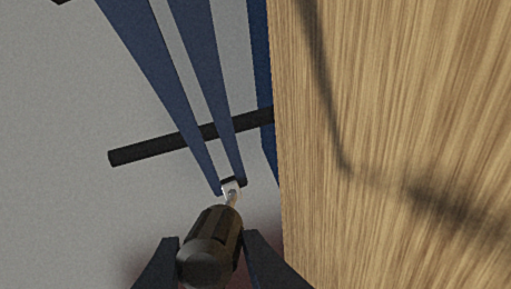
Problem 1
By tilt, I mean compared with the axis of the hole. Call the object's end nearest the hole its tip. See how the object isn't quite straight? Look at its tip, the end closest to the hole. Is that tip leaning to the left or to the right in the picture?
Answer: Right

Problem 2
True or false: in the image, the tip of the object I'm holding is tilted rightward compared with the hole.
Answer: True

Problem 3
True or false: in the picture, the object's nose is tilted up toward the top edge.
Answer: True

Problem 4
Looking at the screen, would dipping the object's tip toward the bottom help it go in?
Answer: Yes

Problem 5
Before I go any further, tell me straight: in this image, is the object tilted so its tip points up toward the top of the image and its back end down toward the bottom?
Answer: Yes
